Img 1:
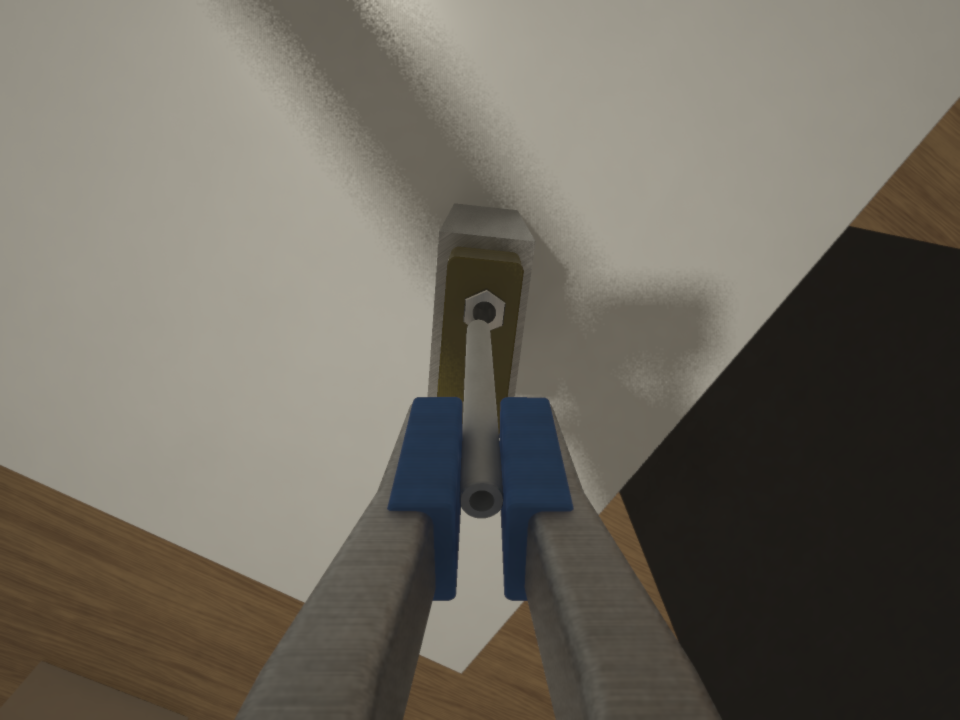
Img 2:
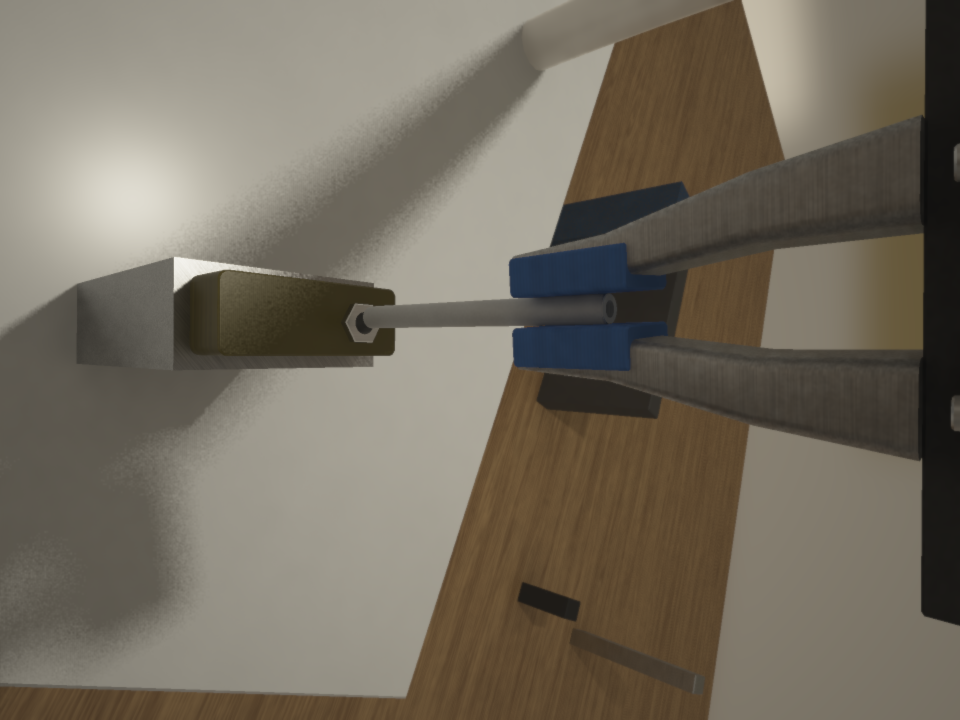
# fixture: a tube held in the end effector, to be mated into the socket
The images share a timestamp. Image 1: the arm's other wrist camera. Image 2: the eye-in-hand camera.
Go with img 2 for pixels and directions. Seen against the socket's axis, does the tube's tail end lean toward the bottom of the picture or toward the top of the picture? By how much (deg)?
Down, 1 degree
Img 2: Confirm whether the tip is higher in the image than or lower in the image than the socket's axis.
Higher
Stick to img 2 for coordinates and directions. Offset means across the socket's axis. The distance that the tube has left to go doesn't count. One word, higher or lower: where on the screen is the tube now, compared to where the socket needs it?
higher
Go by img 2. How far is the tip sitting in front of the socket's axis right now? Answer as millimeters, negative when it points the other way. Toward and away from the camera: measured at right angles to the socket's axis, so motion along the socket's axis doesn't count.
3.6
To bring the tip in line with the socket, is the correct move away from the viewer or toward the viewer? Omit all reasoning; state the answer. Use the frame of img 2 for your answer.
Away
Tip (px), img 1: (478, 330)
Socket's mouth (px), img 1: (484, 312)
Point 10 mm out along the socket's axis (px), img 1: (484, 321)
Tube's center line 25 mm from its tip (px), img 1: (478, 356)
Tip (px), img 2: (372, 317)
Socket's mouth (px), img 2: (364, 323)
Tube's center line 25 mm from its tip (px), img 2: (418, 315)
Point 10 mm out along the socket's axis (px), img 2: (381, 322)
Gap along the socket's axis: 9.5 mm
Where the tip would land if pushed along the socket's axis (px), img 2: (356, 318)
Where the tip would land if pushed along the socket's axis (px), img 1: (478, 322)
